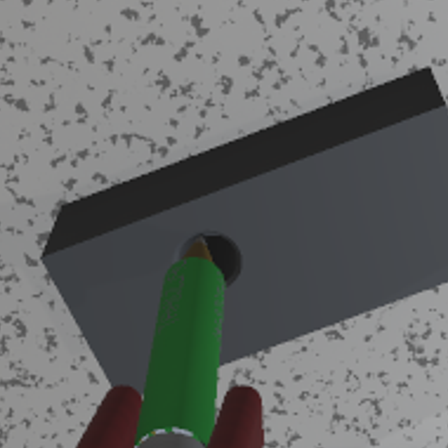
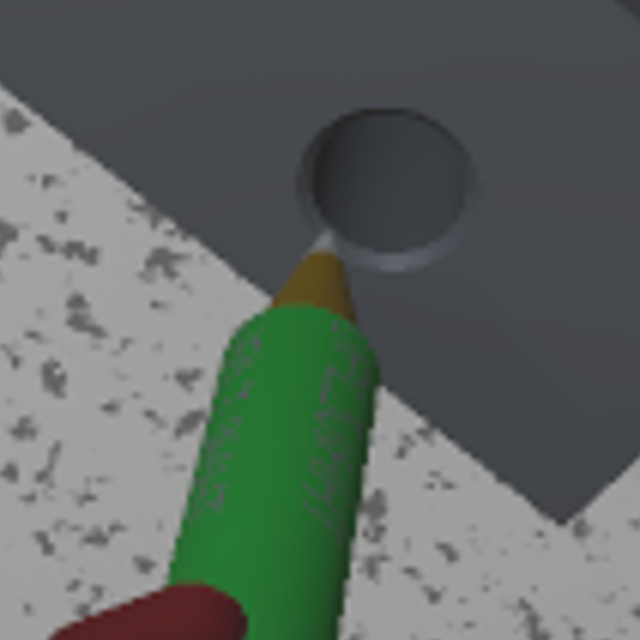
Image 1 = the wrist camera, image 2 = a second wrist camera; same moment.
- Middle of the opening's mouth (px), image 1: (207, 261)
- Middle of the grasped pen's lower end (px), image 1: (200, 238)
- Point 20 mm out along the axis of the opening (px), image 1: (202, 307)
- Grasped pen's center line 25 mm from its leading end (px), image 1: (192, 295)
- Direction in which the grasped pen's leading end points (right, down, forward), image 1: [-0.11, -0.43, 0.90]
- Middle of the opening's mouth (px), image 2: (387, 190)
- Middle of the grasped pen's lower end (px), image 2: (328, 237)
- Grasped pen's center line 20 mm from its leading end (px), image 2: (301, 370)
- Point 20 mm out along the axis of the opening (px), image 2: (365, 319)
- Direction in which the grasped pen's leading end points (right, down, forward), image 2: [-0.02, -0.48, 0.88]
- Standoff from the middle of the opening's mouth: 1.2 mm
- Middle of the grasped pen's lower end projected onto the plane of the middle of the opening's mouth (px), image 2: (330, 230)
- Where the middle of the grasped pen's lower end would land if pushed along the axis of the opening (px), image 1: (200, 236)

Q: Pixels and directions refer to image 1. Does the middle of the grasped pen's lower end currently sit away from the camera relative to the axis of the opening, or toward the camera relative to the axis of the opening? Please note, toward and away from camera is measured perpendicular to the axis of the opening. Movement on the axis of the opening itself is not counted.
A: Toward

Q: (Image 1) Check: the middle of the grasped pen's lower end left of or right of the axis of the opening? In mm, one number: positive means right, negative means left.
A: -1.9

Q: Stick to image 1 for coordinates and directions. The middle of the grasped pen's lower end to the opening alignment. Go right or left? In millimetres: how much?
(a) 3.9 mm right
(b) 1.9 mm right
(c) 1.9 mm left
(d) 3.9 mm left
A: b
